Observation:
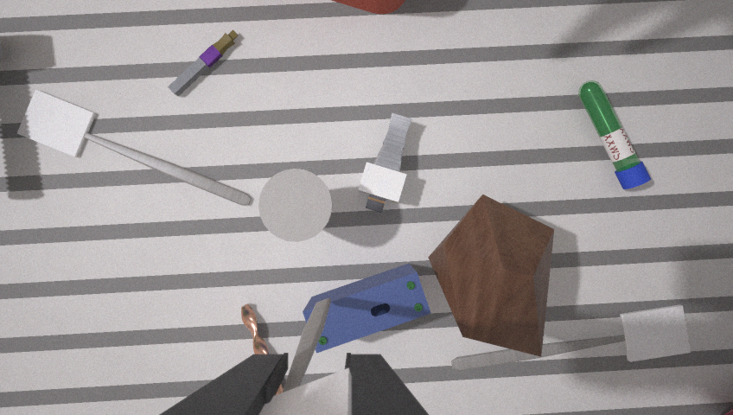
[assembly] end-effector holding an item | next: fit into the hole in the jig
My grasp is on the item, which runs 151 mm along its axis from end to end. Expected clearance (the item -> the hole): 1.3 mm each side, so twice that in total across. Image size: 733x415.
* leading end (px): (323, 301)
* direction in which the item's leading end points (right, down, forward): [-0.04, 0.05, 1.00]
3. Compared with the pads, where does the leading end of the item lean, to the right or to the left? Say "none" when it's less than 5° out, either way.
none
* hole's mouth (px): (380, 309)
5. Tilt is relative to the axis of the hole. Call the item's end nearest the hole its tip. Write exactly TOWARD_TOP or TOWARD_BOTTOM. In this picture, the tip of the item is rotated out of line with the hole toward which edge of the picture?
TOWARD_BOTTOM
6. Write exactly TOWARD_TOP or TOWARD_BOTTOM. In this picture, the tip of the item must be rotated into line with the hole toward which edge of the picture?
TOWARD_TOP
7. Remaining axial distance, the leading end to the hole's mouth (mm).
Can't tell exactly when looking along the axis: roughly 0 to 12 mm. A look from the side would settle it.
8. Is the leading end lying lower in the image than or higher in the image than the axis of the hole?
higher
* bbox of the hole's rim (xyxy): [370, 303, 390, 316]
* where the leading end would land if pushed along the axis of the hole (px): (325, 298)
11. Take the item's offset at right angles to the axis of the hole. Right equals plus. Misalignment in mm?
-29.6 mm
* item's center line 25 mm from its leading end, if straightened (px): (318, 314)
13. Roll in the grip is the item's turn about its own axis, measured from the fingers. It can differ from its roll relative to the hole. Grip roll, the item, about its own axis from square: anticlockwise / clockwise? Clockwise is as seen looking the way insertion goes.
anticlockwise
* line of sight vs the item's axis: 12°
